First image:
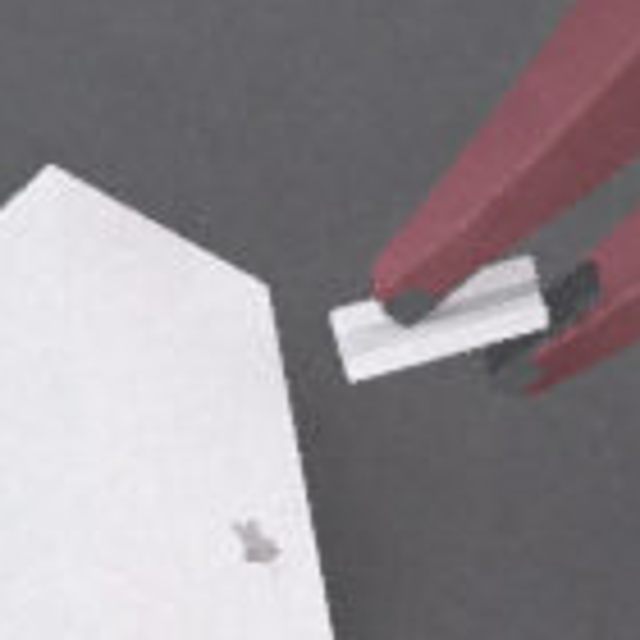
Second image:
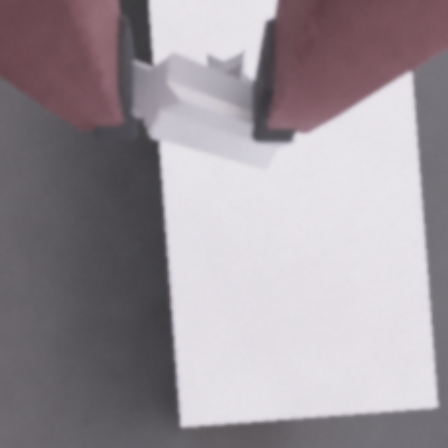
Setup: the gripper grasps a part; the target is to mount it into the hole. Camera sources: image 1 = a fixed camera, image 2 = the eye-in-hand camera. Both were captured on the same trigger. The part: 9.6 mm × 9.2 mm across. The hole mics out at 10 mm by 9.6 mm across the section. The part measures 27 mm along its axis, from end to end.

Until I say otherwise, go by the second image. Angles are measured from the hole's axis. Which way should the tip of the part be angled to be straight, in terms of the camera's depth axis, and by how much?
Toward the camera, 11°
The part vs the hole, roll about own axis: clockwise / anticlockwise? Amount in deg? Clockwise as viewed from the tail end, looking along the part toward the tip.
Clockwise, 7°
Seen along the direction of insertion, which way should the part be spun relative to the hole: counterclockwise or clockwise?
It should be spun counterclockwise.
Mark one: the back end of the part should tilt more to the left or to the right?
right
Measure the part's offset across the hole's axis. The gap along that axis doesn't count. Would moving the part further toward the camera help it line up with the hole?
No
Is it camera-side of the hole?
Yes.
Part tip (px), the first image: (339, 346)
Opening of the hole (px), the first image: (258, 544)
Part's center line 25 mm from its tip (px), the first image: (523, 294)
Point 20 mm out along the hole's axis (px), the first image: (363, 459)
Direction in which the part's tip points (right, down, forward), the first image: [-0.96, 0.27, 0.00]
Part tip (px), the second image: (269, 133)
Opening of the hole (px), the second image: (226, 78)
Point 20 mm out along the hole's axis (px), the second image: (231, 28)
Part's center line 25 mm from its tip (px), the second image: (162, 96)
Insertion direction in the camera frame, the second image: [0.00, 0.01, 1.00]
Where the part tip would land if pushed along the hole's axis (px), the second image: (257, 176)
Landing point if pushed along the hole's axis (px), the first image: (223, 444)
